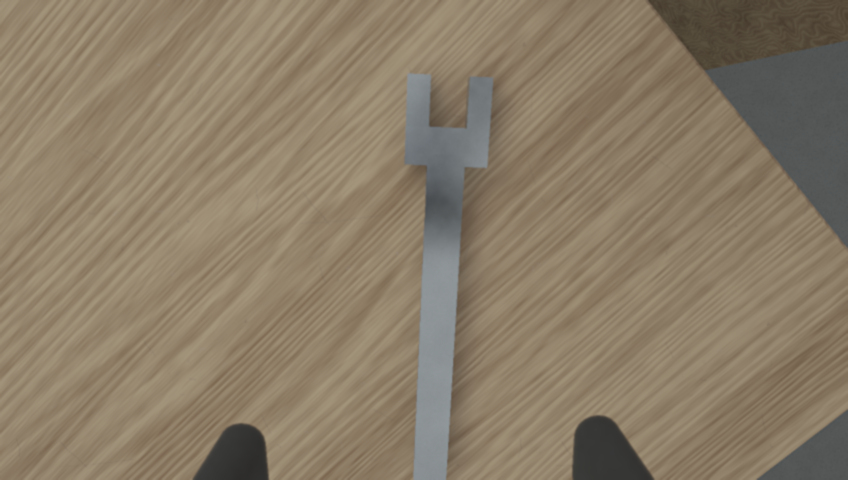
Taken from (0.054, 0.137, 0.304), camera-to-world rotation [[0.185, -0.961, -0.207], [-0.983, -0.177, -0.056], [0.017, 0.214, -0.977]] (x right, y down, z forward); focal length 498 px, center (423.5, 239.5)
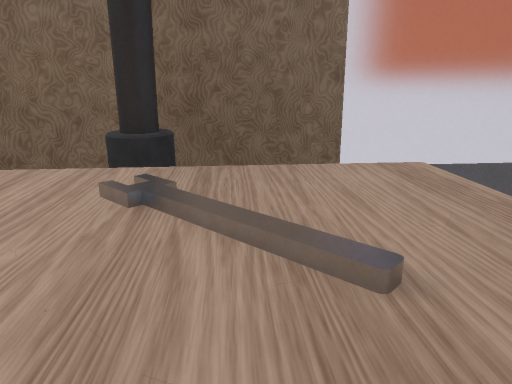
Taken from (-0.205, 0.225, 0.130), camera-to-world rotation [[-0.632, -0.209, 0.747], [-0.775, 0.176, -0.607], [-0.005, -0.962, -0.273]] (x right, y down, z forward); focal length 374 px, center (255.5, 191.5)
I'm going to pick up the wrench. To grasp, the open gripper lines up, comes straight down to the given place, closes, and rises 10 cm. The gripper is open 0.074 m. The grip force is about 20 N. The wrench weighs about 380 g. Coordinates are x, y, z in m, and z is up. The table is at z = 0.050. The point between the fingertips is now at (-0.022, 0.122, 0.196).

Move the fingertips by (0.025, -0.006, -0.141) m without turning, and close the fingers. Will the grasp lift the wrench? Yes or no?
Yes

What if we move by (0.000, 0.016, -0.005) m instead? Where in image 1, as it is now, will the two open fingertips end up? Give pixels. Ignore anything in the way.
(212, 434) and (504, 427)

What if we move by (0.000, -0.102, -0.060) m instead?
(587, 396) and (783, 392)

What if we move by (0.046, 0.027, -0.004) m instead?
(183, 256) and (503, 250)

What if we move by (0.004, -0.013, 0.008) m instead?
(318, 474) and (640, 466)

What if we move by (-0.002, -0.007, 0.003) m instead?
(295, 476) and (602, 469)
